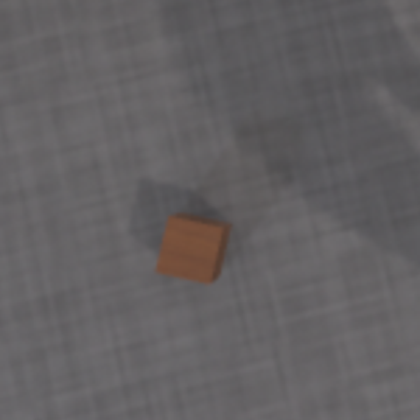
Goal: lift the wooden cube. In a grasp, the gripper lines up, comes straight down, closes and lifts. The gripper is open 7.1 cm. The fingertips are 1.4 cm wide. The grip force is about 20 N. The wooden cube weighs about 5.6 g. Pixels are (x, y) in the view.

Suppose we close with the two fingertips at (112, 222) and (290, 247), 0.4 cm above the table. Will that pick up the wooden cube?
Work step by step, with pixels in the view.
Way in: clear.
The fingers overlap it by 1.7 cm from their tips.
Width at the pads: 2.1 cm
Once gripped, the pads press on it head-on.
Weight: about 5.6 g
Center of mass: (194, 247), 0.6 cm horizontally from the middle of where it's gripped
The pads can hold that.
Answer: Yes
